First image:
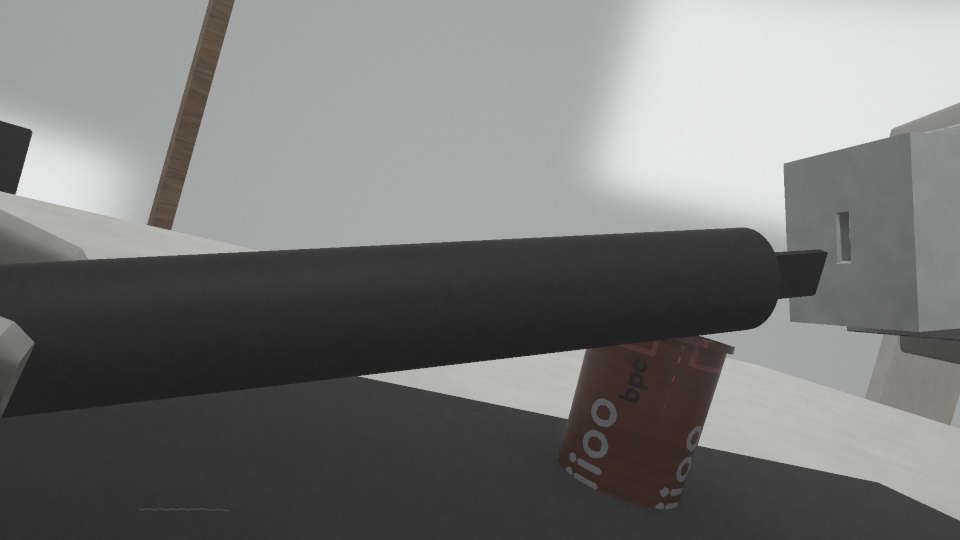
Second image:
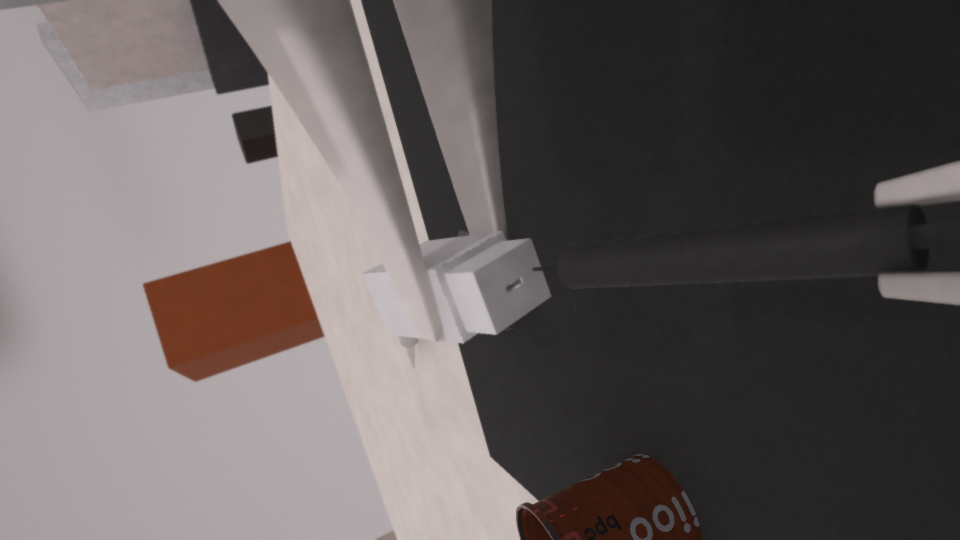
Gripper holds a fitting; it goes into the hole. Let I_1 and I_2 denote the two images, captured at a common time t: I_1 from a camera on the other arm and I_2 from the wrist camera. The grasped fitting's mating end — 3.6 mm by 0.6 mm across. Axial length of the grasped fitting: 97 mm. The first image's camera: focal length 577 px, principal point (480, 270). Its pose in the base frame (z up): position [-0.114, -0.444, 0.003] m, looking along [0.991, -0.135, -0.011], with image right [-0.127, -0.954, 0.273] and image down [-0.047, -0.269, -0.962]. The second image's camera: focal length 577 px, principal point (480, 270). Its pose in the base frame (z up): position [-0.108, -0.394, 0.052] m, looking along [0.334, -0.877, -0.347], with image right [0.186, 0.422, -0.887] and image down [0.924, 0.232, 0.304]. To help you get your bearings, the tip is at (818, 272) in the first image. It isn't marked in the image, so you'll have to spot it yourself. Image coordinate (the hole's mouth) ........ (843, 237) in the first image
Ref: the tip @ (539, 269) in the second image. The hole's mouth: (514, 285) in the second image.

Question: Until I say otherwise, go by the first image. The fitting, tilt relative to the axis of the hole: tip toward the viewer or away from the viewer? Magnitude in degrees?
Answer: 1° away
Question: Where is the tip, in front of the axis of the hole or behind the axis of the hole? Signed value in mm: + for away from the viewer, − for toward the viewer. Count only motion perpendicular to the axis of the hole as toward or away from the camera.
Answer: -2
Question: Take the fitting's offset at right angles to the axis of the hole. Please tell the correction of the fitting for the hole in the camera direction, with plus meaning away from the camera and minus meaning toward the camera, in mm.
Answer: +2 mm
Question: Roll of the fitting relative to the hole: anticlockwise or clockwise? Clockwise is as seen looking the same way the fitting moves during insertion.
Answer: clockwise
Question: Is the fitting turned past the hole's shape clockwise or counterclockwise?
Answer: clockwise
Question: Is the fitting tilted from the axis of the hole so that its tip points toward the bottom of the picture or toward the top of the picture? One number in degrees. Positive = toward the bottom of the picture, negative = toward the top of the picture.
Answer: -2
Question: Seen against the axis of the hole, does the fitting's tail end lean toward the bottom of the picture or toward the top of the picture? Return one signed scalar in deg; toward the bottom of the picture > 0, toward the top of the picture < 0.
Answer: 2
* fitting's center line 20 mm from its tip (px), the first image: (586, 291)
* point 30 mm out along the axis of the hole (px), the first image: (496, 244)
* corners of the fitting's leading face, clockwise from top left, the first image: (821, 249), (828, 251), (815, 295), (808, 292)
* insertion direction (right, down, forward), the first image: [0.95, -0.03, 0.30]
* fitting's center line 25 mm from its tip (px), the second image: (672, 258)
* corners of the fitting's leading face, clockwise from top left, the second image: (532, 267), (547, 267), (547, 270), (532, 271)
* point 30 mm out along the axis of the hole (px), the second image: (666, 282)
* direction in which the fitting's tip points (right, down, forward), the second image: [-0.64, 0.06, 0.77]
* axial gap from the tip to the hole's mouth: 5 mm
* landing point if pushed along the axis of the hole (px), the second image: (521, 270)
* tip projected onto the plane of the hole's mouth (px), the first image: (862, 270)
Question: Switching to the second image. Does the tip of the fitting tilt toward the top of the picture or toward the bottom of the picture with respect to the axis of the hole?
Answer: down
